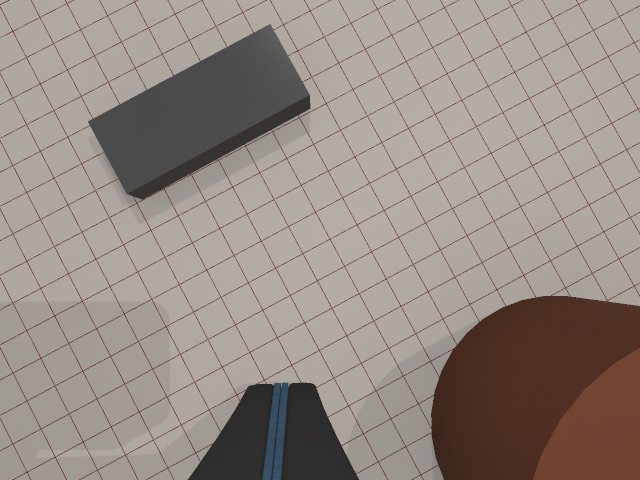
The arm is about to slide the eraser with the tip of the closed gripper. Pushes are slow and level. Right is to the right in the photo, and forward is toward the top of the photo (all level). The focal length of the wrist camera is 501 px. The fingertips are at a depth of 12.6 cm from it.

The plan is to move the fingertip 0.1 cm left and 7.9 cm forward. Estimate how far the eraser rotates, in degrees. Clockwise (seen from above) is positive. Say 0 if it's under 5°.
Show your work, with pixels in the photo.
The push goes from (281, 389) to (277, 79).
In the photo, it goes mostly up.
The center of mass is at (204, 114).
The push's line passes right of the center of mass.
Pushing up, right of the center of mass, turns it counterclockwise.
Answer: -27

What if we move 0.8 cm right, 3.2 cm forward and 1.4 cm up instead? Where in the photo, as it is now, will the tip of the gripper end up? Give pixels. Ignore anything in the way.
(311, 260)

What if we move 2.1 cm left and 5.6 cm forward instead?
(199, 169)

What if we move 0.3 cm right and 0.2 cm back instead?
(294, 397)
